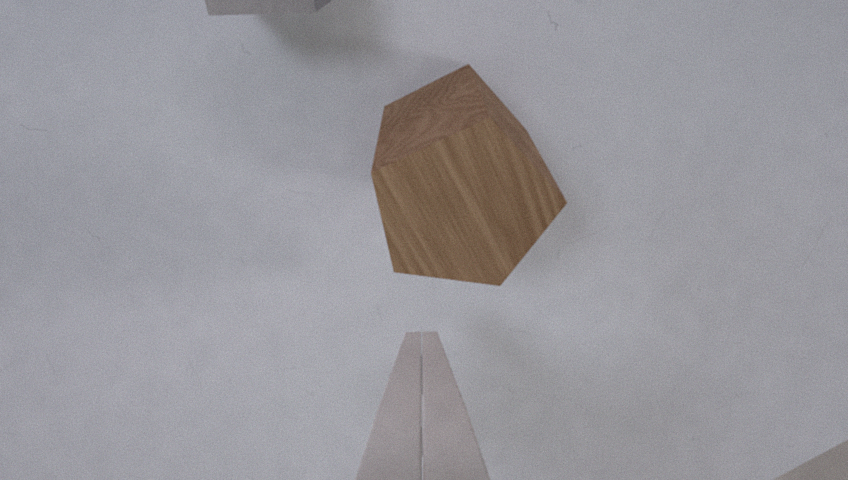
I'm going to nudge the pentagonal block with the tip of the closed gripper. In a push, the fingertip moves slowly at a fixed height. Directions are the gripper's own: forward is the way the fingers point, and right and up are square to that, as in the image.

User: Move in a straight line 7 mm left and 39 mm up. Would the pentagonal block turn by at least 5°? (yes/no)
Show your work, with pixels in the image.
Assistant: The push goes from (421, 348) to (391, 235).
In the image, it goes mostly up.
The center of mass is at (457, 172). Projected to the push's height, it's at (462, 202).
The push's line passes left of the center of mass.
Pushing up, left of the center of mass, turns it clockwise.
Answer: yes
